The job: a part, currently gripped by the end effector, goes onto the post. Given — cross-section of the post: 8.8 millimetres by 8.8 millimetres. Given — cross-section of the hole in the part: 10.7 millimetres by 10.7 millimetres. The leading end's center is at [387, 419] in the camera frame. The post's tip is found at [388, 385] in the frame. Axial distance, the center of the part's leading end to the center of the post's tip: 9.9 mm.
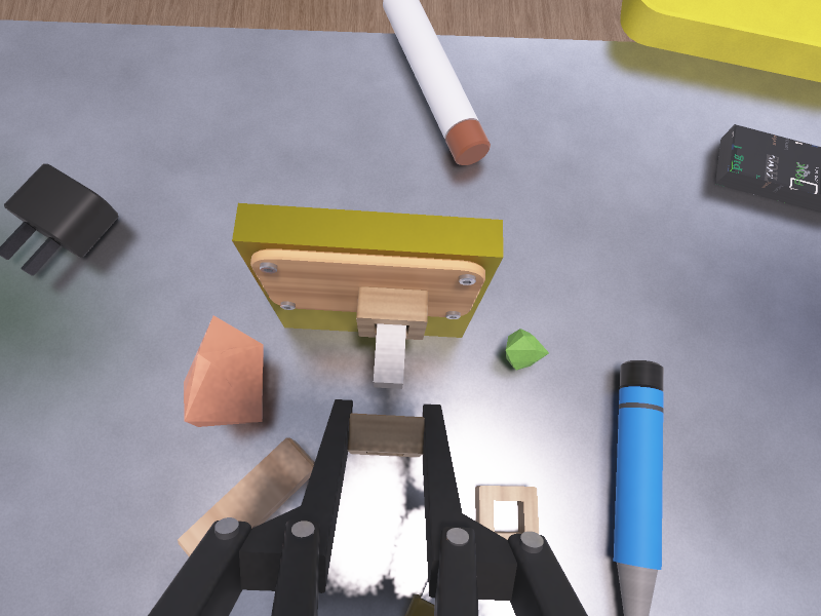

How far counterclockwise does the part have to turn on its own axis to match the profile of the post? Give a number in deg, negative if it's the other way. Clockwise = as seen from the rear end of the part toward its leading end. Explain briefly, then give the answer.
Across its leading end, its midline runs from [351, 417] to [422, 421]
Matched to the post, that would run from [351, 417] to [422, 421]
So it's rolled about 0°
Answer: 0
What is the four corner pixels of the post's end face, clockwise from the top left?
[373, 382], [403, 383], [402, 388], [373, 387]
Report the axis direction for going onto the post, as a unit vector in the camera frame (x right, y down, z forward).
[0.05, -0.95, 0.31]
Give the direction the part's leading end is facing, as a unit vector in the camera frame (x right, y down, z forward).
[0.05, -0.95, 0.31]
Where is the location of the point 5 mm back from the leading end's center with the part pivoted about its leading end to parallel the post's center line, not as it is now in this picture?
[386, 436]
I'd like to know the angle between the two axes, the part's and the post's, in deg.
0
